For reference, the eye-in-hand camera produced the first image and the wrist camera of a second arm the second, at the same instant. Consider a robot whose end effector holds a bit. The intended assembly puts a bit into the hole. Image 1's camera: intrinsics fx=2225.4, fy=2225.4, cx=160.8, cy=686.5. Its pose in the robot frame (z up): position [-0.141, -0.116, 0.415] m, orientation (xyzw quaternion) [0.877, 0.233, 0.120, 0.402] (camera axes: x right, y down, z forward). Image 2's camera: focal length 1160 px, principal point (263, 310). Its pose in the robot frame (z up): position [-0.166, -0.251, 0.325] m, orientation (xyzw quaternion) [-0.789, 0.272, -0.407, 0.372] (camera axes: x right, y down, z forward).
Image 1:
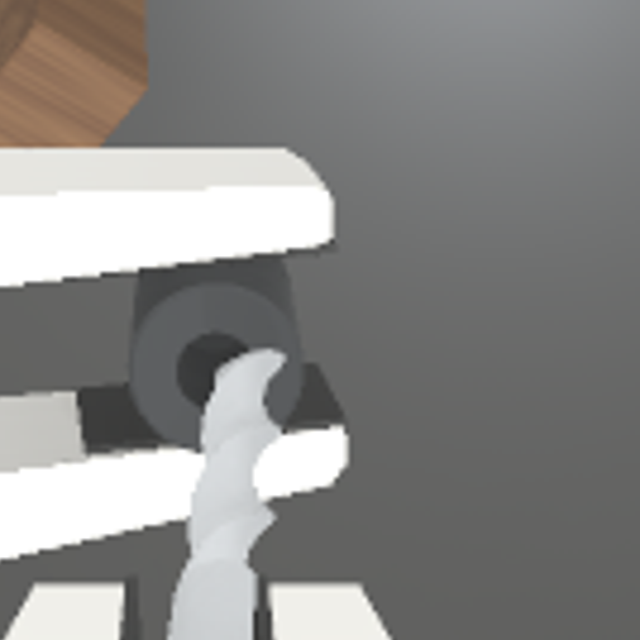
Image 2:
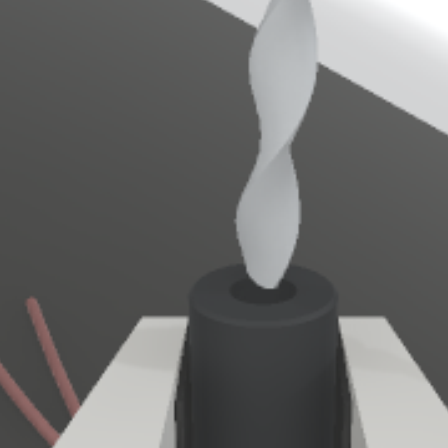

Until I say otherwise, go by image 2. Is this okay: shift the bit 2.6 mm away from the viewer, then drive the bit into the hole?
Not yet. That move goes the wrong way. Swing the bit's tail end 5° to the left and 4° away from the viewer, pivoting on its leading end. Shift the bit 2.6 mm toward the viewer. Then guide it straight in.
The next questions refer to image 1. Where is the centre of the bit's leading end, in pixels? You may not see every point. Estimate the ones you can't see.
(249, 369)
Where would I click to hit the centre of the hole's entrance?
(215, 371)
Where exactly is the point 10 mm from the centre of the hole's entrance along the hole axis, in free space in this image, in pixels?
(217, 408)
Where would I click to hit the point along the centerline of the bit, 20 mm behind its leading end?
(236, 473)
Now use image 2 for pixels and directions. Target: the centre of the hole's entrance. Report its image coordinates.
(263, 290)
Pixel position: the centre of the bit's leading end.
(262, 274)
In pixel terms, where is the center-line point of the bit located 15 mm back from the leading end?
(277, 122)
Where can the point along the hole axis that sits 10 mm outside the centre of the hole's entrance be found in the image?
(263, 186)
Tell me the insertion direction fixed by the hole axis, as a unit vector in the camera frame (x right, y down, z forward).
[0.00, 0.90, 0.43]
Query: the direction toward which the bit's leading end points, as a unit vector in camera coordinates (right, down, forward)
[-0.09, 0.86, 0.50]
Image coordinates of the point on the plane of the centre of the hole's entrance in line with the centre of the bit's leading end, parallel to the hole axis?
(262, 278)
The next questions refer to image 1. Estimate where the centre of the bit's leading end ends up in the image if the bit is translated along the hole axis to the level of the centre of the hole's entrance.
(249, 367)
